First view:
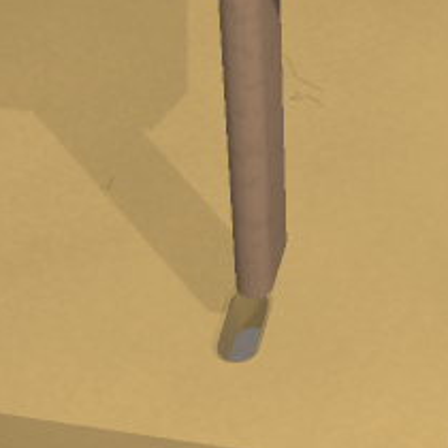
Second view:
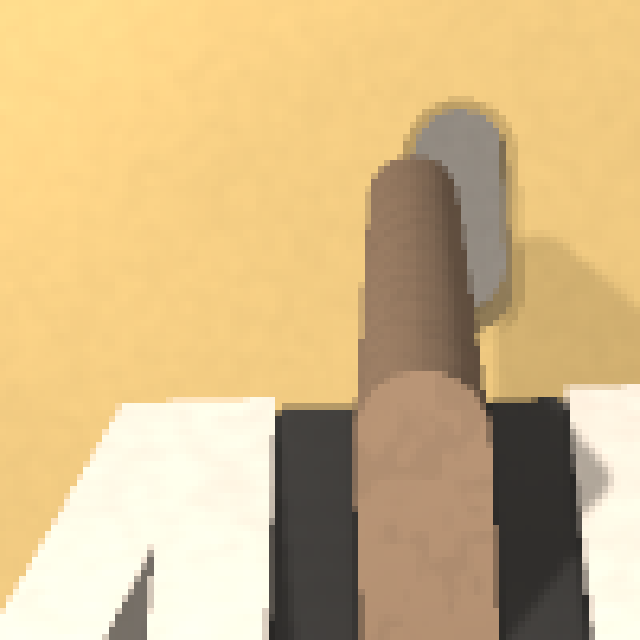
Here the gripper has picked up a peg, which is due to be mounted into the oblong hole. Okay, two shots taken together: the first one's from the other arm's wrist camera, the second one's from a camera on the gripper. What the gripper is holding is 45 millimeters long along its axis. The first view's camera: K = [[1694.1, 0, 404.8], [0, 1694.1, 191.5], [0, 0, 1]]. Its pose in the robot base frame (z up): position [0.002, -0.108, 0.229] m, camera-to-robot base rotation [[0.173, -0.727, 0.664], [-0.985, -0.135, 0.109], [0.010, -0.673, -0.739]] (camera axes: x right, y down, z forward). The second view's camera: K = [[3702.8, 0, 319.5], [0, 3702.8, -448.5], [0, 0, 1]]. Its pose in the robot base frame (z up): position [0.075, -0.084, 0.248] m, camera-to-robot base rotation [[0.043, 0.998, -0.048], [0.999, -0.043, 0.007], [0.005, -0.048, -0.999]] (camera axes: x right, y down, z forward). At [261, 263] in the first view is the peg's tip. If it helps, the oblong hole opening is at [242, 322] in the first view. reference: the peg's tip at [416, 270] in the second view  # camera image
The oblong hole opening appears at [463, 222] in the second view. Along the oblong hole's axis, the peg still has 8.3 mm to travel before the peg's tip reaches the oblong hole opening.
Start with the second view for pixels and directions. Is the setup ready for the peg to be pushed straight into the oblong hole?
No. Move the peg 2 mm right and 1 mm up in the image. Then guide it straight in.
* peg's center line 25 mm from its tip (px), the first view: [252, 56]
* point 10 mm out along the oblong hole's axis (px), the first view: [235, 251]
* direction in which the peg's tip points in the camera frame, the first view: [-0.04, 0.67, 0.74]
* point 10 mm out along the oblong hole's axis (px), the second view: [476, 260]
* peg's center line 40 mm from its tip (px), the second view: [425, 503]
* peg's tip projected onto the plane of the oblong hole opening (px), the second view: [409, 238]
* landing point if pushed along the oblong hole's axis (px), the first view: [266, 321]

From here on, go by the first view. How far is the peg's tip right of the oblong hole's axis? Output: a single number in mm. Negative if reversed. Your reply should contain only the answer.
2
